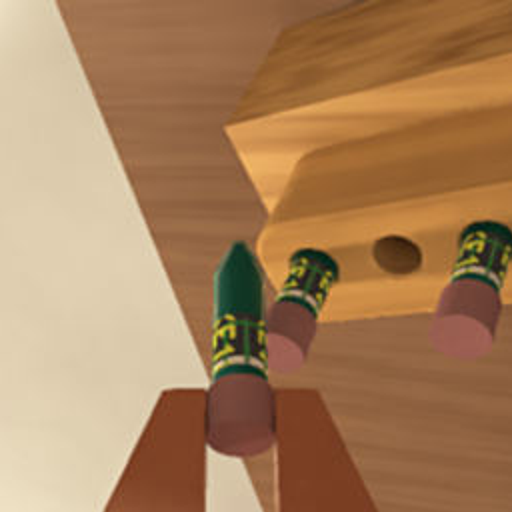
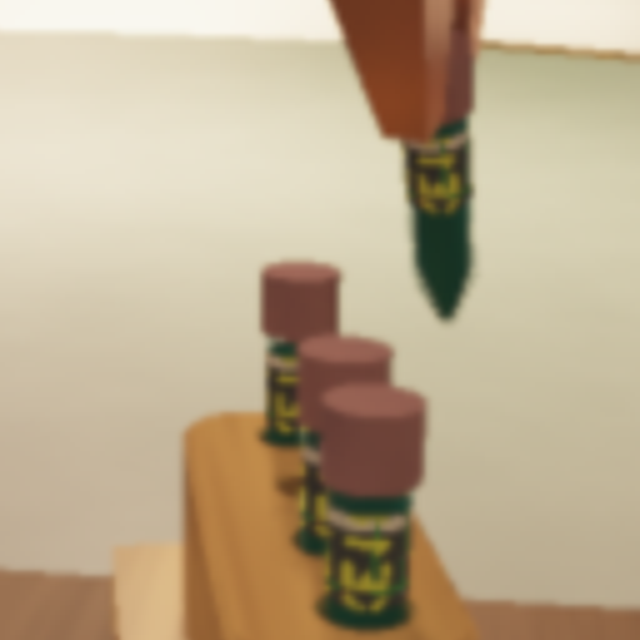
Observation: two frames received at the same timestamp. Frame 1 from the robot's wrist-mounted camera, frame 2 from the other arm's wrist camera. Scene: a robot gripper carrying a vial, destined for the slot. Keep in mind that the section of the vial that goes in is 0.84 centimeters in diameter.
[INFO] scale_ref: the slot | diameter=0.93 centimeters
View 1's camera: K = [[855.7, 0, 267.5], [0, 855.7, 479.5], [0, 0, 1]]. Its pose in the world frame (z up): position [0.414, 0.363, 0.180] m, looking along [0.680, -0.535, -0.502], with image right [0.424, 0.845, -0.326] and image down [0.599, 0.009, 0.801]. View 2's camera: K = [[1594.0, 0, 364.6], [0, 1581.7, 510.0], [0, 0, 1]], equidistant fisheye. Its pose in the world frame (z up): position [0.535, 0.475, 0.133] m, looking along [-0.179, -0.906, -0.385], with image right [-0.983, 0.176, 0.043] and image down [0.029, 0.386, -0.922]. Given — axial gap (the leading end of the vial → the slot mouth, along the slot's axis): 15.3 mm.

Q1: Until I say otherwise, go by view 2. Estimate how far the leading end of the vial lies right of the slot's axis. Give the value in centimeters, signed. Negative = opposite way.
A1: 1.54
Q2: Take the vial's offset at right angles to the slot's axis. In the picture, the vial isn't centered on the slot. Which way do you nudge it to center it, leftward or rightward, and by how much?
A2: Leftward, 15.4 mm
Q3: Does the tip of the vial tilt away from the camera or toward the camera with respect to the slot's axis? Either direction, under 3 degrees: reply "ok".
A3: Away
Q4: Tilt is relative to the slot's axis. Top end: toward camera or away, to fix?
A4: away
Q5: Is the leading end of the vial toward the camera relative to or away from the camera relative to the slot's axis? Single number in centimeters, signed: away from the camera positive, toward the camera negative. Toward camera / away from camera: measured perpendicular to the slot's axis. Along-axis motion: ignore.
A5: 2.14
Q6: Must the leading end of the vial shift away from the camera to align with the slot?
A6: No
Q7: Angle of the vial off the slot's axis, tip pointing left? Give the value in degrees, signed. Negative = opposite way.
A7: -6
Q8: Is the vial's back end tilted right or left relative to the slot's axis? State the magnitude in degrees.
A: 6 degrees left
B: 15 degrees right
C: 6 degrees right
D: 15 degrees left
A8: A
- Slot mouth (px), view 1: [396, 257]
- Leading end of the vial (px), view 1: [239, 243]
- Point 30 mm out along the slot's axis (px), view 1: [350, 379]
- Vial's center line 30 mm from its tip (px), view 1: [240, 385]
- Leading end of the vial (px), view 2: [447, 321]
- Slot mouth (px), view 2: [315, 484]
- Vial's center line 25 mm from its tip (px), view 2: [436, 154]
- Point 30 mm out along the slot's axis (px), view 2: [324, 242]
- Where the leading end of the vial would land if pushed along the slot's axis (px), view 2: [440, 431]
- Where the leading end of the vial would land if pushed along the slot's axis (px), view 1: [268, 186]
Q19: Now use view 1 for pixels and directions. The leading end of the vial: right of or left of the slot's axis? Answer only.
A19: Left
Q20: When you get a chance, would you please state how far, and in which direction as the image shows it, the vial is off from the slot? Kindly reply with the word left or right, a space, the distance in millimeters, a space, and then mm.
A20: left 26.2 mm
